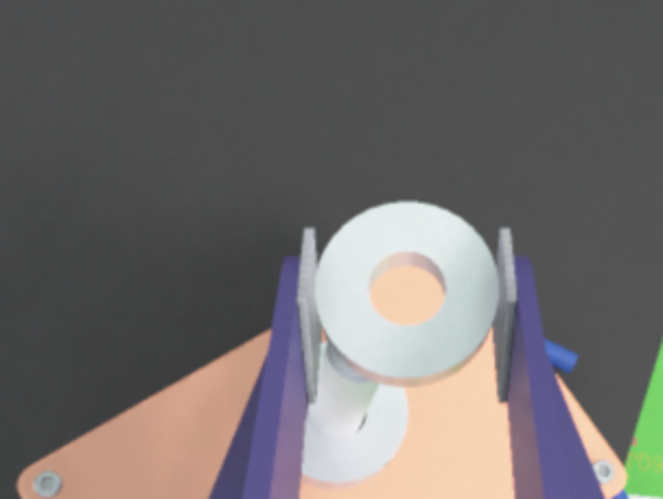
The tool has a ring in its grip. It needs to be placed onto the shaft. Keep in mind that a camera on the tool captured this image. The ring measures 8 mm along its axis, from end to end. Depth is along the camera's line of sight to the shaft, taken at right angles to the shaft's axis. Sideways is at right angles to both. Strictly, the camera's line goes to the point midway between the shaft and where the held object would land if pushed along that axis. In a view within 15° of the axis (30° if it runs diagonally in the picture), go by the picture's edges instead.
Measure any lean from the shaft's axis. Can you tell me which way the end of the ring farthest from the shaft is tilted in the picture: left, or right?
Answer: Left
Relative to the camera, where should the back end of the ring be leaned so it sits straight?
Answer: Away from the camera
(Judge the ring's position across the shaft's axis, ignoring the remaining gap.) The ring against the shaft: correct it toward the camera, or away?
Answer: toward the camera
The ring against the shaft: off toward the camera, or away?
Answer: away
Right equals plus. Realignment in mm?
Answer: -4.2 mm
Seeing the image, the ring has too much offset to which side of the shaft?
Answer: The right
